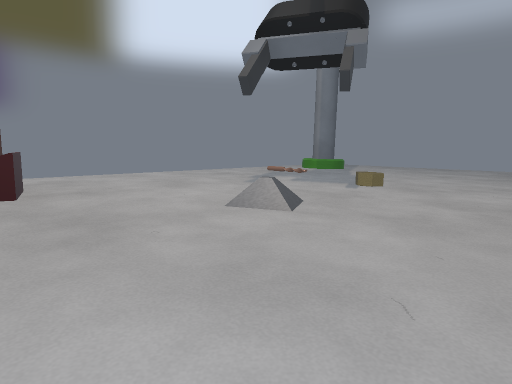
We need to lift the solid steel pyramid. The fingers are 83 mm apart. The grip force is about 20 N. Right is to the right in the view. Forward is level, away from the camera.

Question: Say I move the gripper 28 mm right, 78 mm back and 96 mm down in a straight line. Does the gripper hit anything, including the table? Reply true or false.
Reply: true
